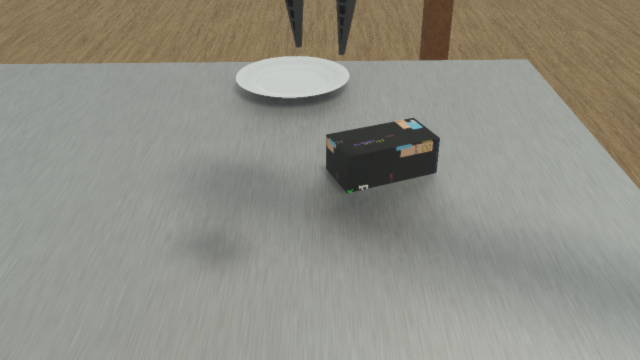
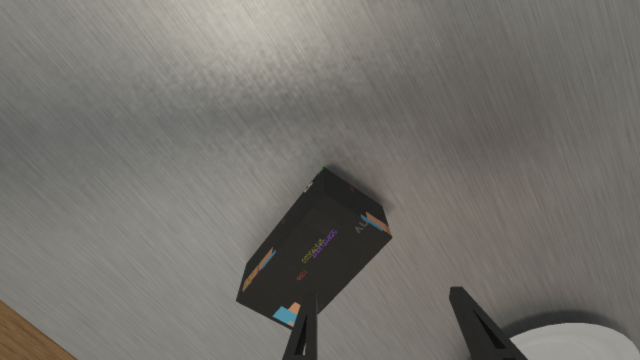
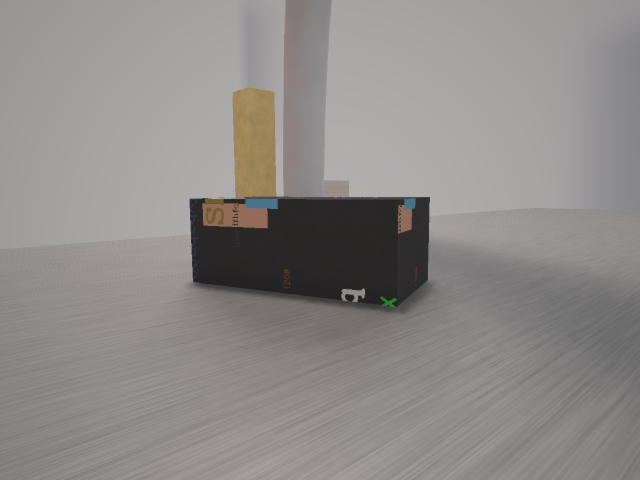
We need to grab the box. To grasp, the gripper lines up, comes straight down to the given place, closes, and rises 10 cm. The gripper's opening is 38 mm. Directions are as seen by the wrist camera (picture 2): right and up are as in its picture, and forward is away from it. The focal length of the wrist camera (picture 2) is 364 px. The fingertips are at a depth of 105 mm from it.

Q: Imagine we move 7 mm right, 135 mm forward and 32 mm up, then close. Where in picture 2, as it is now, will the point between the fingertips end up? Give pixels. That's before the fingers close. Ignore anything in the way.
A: (358, 181)

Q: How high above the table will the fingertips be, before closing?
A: 13 mm

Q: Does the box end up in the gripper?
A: No.
